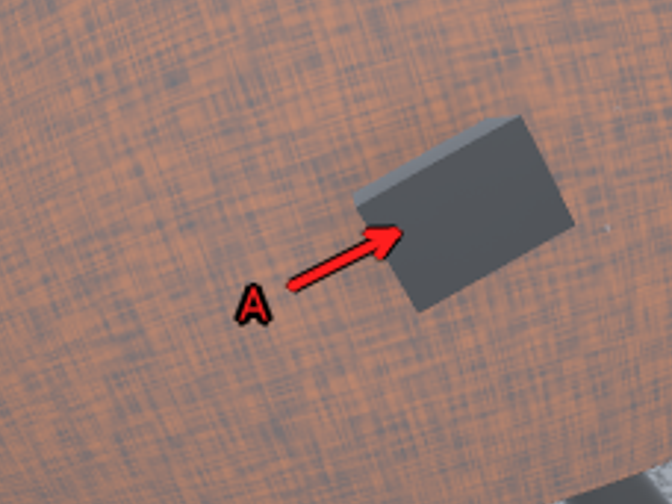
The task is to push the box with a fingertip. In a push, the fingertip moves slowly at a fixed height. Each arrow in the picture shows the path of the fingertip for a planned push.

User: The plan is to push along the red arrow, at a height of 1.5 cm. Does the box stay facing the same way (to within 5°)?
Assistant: Yes
